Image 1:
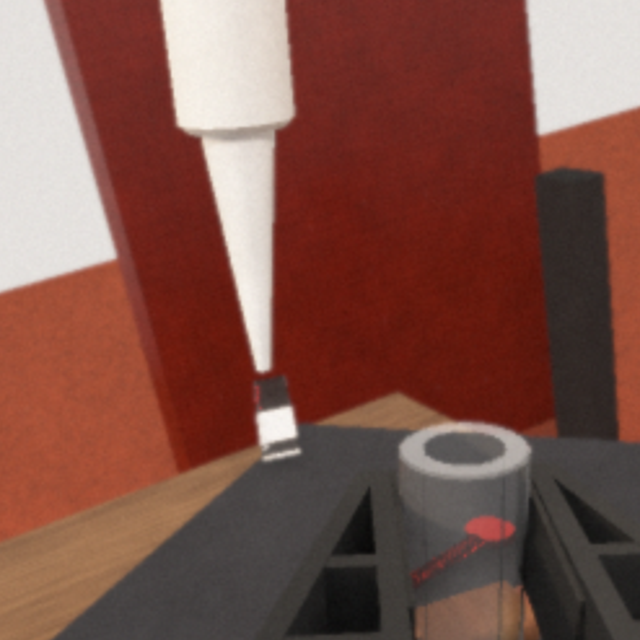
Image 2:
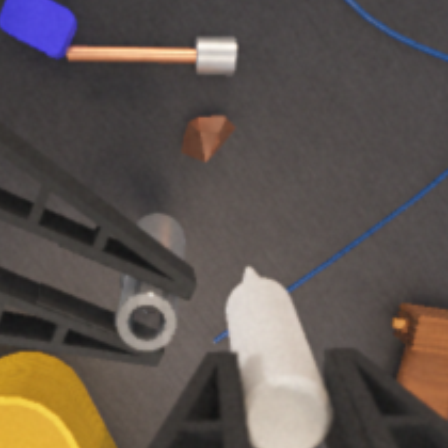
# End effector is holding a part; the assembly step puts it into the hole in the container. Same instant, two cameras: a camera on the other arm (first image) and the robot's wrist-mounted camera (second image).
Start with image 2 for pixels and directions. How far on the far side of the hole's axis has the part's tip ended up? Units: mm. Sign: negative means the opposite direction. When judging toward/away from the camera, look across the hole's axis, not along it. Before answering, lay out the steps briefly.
Image 2: leading end at (249, 270), hole at (146, 322)
Image 1: leading end at (263, 368), hole at (464, 447)
Let g be the gap along the axis, d the offset away from image 2's camera, and s the offset to the right in image 2
s ≈ 27.0 mm
In image 2 it looks -16.6 mm out along the axis: 0.34 g + 0.93 d - 0.16 s = -16.6
In image 1 it looks 10.8 mm out along the axis: 0.91 g + 0.23 d + 0.35 s = 10.8
Solving: g = 5.3 mm, d = -15.1 mm
Answer: -15.1
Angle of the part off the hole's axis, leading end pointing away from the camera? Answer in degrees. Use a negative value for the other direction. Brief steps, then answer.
Leading end at (249, 270)
50 mm back along its center line: (266, 336)
If it were straight, that would be at (265, 341)
The difference has a component of 4.7 px towards the camera
At about 4.7 px/mm, that's 4.7 / 4.7 = 1.0 mm
Its tail end leans asin(1.0 / 50) = 1° that way, so its leading end points away from the camera
Answer: 1
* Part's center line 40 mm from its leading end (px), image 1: (229, 52)
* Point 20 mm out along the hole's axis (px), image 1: (465, 290)
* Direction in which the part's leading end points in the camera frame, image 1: [0.06, 0.88, 0.47]
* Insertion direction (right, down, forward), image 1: [0.04, 0.88, 0.47]
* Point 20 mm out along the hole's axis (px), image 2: (142, 350)
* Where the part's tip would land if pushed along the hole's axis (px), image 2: (247, 264)
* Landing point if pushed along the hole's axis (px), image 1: (266, 405)
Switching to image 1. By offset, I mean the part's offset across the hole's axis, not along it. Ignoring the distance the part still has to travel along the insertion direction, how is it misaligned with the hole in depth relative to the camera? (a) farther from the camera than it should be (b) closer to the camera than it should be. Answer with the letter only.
a
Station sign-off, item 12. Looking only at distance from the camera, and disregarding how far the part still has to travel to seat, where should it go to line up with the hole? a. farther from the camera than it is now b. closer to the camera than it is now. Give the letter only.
b
